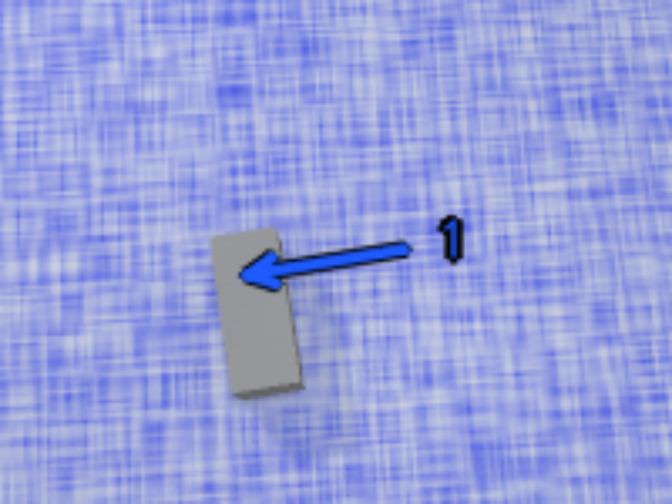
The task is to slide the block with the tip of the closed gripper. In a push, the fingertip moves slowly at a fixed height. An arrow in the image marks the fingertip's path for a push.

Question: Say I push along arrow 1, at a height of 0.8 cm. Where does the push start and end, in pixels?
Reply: From (404, 249) to (247, 275)

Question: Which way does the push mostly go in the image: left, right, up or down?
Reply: left

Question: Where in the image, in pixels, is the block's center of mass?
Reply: (258, 314)

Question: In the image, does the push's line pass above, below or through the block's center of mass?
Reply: Above it

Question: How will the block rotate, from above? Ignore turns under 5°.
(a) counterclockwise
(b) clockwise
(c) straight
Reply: a
